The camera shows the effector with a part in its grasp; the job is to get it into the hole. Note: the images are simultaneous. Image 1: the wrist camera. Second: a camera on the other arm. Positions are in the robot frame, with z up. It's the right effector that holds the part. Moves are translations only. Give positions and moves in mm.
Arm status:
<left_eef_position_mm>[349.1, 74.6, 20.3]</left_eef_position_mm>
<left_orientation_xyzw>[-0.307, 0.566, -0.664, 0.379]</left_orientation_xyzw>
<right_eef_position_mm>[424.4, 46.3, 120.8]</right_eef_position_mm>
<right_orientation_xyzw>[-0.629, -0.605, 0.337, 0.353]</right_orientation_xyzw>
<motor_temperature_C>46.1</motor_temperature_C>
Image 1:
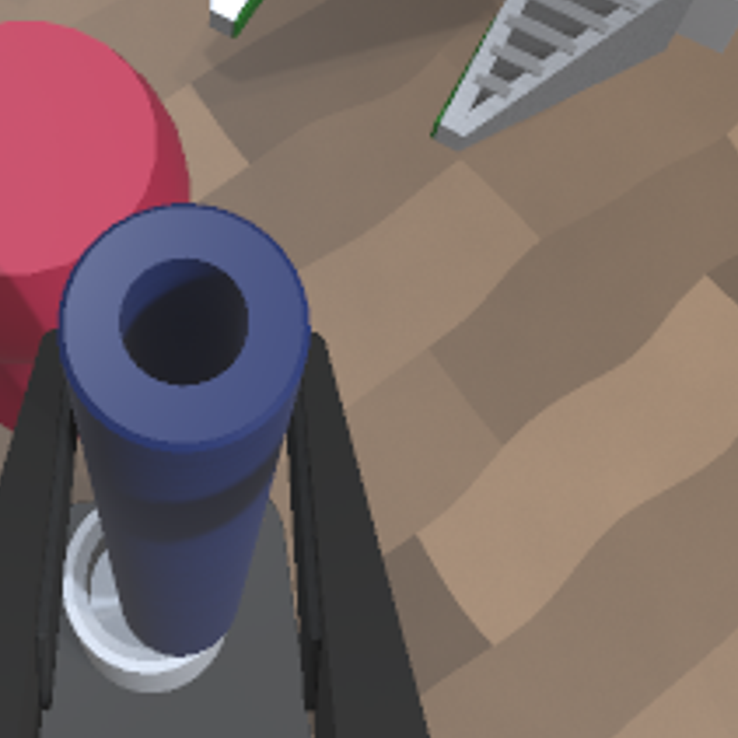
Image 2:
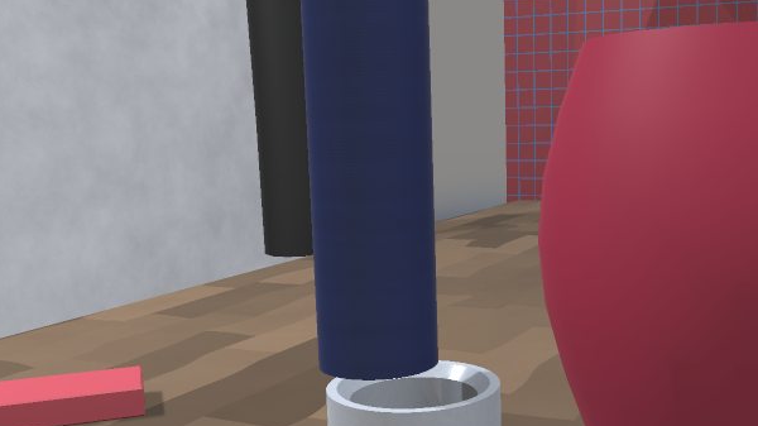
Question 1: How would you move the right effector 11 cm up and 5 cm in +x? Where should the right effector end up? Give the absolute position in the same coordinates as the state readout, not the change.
[474.4, 46.3, 230.8]
